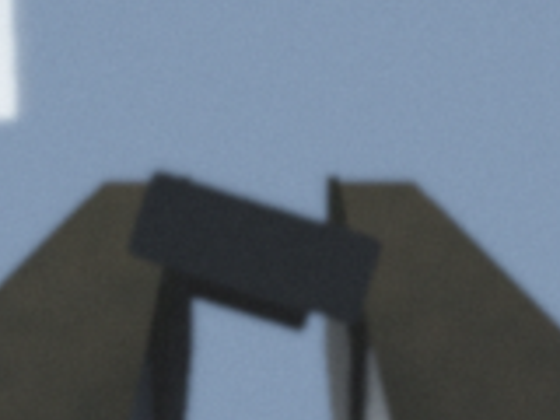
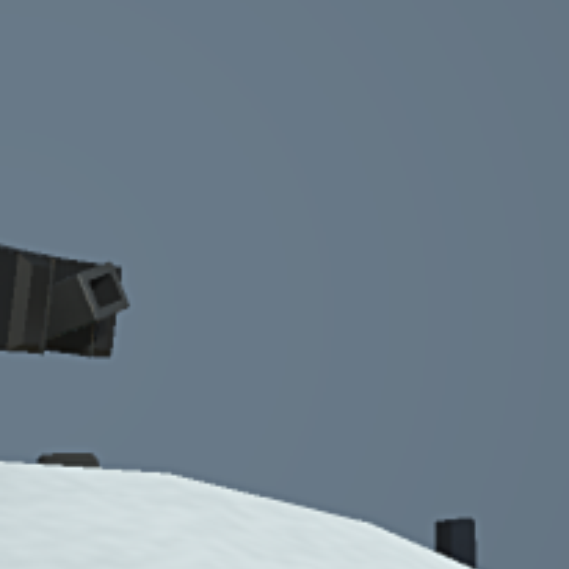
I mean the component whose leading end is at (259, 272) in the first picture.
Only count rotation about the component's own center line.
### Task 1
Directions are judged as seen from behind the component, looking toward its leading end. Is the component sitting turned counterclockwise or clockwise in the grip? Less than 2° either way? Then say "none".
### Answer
Clockwise
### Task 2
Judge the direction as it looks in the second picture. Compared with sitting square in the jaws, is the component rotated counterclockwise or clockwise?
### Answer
Counterclockwise
